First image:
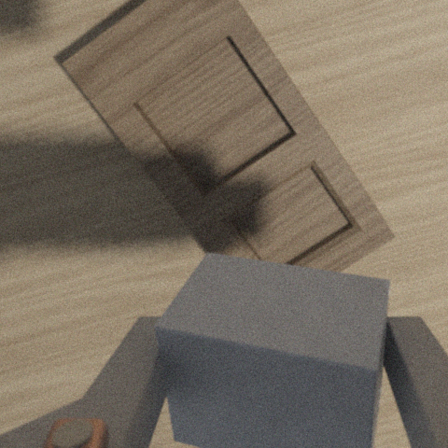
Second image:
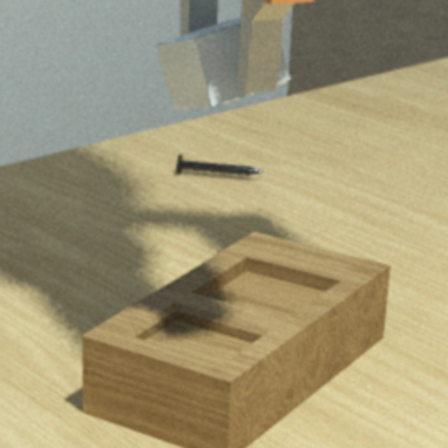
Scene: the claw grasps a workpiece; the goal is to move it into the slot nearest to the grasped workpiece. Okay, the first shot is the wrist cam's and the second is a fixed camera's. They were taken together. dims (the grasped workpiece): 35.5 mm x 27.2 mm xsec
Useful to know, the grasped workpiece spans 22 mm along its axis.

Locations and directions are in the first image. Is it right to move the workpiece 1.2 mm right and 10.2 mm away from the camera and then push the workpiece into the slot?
Not yet. Tilt the workpiece's back end 18 degrees right and 10 degrees towards the camera, pivoting on its leading end. Twist it 34 degrees counterclockwise, as seen from its back end. Then make that move, and slide it straight in.
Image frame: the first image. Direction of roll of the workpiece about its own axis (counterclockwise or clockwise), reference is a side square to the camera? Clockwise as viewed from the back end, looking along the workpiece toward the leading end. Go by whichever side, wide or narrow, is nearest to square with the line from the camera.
Counterclockwise
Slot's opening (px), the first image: (291, 225)
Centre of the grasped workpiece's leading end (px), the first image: (295, 320)
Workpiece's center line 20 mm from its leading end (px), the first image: (265, 401)
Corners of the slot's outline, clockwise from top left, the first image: (228, 222), (312, 167), (354, 228), (272, 280)
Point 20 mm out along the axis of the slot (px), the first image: (293, 246)
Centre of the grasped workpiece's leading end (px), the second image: (230, 95)
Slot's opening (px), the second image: (197, 331)
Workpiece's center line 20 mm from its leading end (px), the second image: (213, 34)
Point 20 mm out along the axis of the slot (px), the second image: (199, 278)
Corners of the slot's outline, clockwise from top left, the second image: (132, 333), (176, 305), (263, 330), (221, 360)
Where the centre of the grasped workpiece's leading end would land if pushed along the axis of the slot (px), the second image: (222, 325)
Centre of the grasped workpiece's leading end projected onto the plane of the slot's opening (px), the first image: (286, 198)
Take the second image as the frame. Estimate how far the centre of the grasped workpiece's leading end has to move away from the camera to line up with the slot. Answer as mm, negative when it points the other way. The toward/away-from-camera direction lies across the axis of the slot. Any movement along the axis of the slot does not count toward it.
-6.1
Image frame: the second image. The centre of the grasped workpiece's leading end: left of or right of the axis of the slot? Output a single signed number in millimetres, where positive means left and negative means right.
-8.3
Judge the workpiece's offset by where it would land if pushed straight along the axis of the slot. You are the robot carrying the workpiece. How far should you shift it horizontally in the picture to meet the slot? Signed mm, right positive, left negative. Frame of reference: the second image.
-8.3 mm
